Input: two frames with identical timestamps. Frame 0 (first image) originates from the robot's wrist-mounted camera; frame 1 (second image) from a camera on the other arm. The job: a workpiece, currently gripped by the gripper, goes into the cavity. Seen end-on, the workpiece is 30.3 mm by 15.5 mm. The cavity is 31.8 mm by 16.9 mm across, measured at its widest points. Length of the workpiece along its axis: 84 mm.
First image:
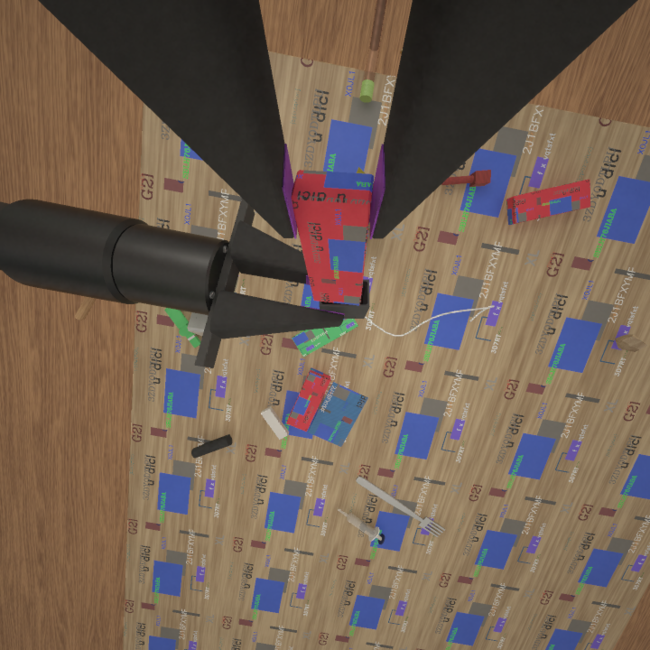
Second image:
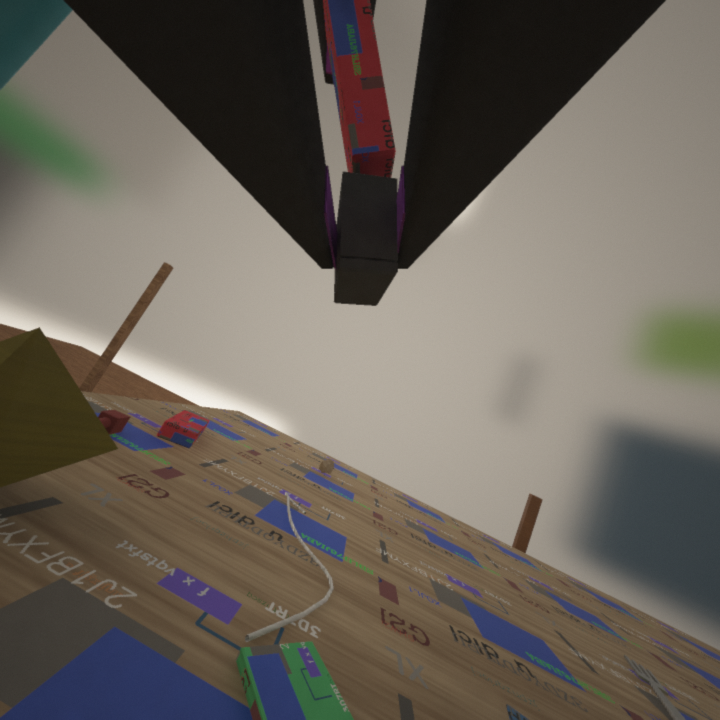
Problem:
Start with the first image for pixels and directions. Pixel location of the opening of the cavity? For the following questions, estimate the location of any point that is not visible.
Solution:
(344, 292)

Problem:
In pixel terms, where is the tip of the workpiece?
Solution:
(338, 293)

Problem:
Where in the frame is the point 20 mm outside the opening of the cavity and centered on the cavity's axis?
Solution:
(346, 281)

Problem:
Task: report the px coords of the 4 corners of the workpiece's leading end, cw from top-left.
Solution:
(318, 282), (360, 286), (358, 304), (315, 300)

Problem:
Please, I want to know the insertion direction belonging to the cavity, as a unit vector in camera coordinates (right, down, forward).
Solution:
[0.01, 0.22, 0.98]

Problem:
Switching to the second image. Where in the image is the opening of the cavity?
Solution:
(362, 205)

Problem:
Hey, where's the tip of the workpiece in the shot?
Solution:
(372, 183)

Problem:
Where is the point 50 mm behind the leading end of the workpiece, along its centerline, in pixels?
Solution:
(353, 67)

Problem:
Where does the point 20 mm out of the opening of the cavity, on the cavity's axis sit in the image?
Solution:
(363, 161)

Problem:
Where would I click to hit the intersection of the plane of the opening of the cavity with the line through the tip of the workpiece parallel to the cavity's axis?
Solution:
(372, 198)

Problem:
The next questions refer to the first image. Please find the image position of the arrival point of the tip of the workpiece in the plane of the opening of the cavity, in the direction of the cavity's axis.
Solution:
(337, 296)

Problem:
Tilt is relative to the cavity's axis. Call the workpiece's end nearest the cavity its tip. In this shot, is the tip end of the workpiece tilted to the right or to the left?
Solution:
It's tilted to the right.

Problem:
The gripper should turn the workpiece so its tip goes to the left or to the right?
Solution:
So the tip goes to the left.

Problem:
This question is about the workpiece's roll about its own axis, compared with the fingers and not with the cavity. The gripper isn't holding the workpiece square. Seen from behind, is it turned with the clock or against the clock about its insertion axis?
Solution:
It's turned with the clock.

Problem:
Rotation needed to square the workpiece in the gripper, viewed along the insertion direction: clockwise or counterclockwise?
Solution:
Counterclockwise

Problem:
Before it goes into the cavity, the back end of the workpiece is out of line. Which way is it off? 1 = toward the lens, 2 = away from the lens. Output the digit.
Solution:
2

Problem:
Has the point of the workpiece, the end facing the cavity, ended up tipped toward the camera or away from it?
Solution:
Toward the camera

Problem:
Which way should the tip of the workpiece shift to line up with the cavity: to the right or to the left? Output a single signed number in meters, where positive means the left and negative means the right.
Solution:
-0.0042

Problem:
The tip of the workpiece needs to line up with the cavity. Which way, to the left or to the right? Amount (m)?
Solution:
Right, 0.0042 m

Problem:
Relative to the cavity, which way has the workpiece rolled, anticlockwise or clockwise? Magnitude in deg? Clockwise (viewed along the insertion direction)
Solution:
Clockwise, 8 deg

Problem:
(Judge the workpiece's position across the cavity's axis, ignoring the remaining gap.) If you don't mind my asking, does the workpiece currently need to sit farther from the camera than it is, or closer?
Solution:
farther

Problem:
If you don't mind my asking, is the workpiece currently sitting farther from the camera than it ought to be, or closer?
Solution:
closer
